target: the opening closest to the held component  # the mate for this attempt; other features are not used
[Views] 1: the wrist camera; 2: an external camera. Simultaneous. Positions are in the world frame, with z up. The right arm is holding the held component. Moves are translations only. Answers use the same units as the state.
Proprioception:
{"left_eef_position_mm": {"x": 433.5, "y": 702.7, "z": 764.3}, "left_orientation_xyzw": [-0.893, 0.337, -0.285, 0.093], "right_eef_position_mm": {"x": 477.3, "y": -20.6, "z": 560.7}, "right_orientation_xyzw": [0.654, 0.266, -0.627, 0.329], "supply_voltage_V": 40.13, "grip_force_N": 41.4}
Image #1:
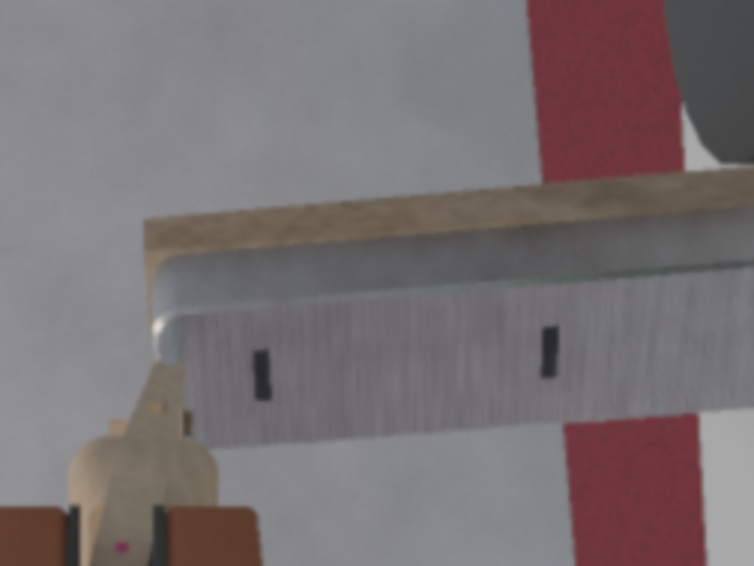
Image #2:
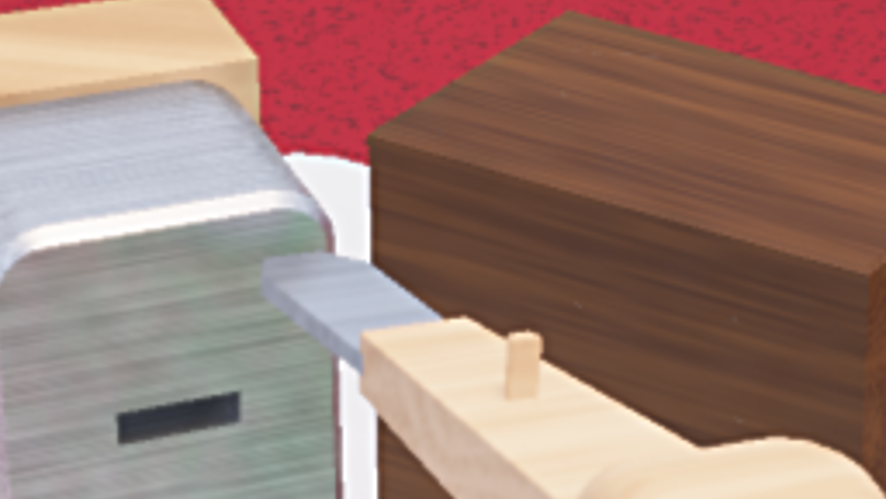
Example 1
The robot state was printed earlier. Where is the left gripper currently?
{"x": 433.5, "y": 702.7, "z": 764.3}

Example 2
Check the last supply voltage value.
40.13 V
